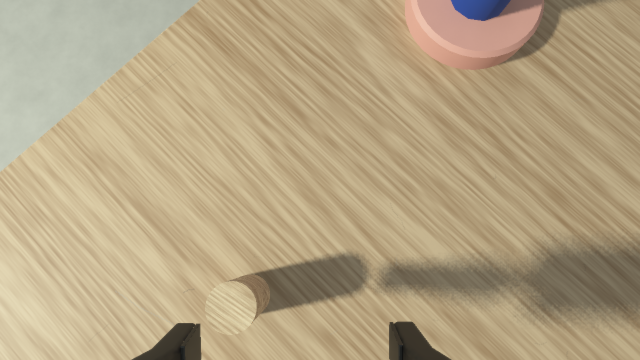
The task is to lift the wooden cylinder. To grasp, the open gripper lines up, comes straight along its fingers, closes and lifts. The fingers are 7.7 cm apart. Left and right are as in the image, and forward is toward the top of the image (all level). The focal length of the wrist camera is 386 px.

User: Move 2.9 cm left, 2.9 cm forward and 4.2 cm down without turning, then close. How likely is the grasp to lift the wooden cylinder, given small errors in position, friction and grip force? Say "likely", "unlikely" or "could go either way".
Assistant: unlikely
